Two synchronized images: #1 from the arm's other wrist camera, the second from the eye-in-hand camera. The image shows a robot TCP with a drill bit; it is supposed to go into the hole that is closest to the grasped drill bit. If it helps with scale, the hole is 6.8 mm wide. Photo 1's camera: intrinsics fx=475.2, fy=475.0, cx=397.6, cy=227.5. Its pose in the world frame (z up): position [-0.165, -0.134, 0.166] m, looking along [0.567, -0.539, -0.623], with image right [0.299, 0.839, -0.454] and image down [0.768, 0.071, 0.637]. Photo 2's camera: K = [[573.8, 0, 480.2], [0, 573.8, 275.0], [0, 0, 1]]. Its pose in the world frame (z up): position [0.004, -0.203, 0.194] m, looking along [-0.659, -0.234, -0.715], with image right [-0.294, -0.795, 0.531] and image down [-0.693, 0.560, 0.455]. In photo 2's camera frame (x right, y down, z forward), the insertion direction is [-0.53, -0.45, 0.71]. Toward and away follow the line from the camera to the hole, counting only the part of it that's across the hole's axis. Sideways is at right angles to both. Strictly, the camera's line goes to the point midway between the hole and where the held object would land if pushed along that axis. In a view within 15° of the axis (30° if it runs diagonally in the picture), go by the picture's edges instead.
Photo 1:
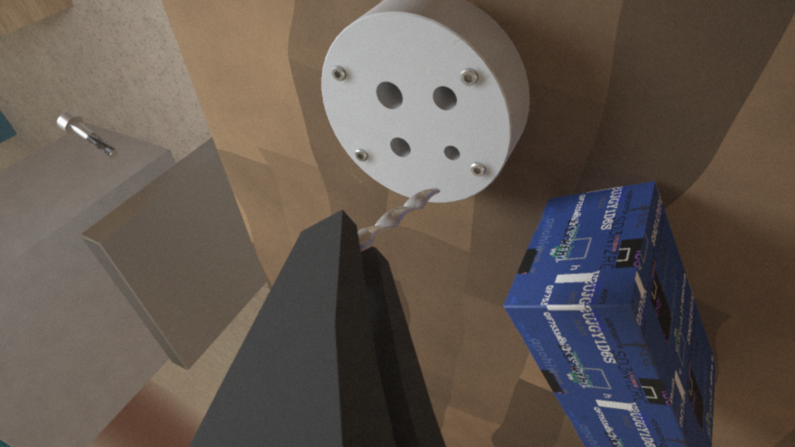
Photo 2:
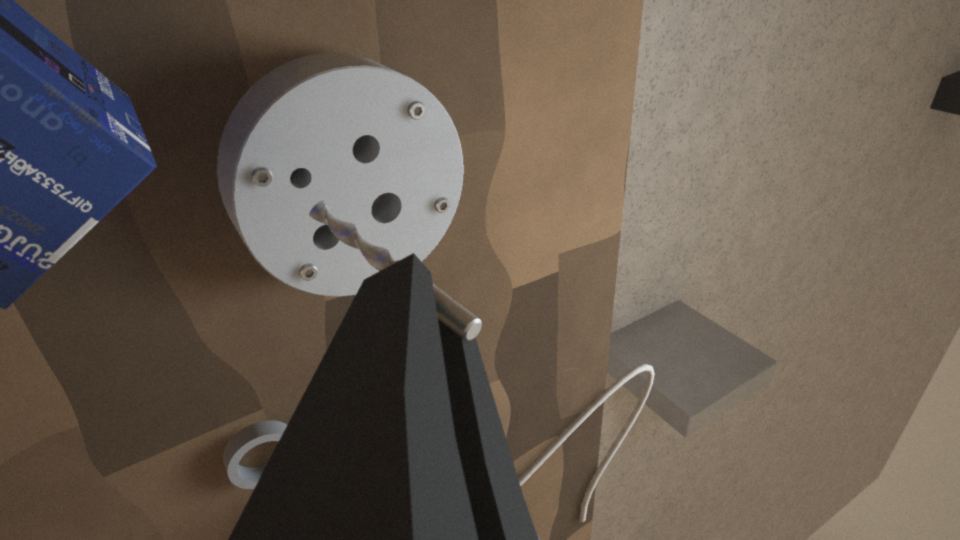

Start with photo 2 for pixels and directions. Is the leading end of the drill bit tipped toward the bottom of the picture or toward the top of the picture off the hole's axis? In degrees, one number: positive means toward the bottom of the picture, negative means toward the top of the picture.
-8
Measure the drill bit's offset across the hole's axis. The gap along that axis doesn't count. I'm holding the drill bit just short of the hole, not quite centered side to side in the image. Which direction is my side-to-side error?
Leftward.
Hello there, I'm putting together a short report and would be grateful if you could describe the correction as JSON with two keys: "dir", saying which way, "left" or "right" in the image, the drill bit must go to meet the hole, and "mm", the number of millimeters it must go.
{"dir": "right", "mm": 3}
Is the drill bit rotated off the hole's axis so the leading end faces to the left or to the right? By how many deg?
13 degrees left
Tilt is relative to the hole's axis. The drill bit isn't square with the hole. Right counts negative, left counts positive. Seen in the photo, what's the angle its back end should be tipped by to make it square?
13°
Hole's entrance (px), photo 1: [451, 153]
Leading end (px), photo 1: [434, 191]
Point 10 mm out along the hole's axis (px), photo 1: [441, 167]
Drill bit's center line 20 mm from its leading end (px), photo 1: [398, 215]
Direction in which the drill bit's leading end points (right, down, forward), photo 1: [0.63, -0.45, 0.63]
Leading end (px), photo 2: [316, 208]
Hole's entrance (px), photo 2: [300, 178]
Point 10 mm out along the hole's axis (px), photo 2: [311, 189]
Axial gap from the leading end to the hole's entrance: 24 mm
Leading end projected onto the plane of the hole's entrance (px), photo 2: [291, 180]
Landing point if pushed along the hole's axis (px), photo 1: [458, 155]
